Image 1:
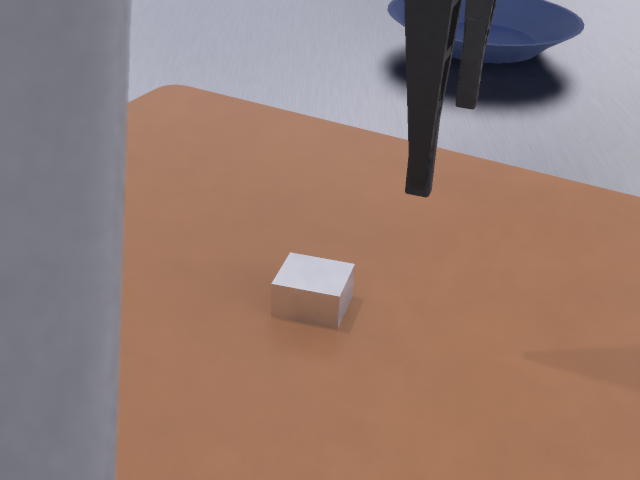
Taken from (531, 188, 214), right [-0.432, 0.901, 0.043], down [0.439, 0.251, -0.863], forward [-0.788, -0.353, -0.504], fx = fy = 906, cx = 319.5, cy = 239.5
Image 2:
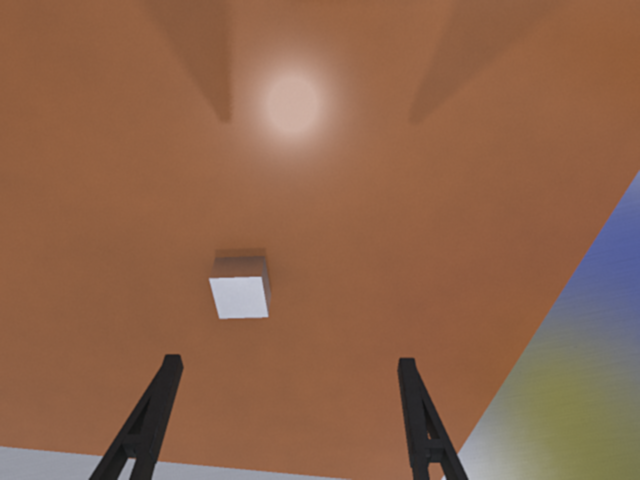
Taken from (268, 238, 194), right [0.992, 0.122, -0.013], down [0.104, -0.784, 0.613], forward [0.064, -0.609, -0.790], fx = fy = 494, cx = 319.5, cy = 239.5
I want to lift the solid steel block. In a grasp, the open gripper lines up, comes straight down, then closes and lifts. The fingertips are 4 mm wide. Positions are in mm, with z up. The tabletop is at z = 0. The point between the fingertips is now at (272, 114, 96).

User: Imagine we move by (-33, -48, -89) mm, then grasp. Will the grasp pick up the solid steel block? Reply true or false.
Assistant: true

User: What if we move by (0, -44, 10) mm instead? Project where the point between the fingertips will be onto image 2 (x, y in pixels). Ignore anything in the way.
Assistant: (277, 464)

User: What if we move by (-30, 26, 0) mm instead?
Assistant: (189, 293)
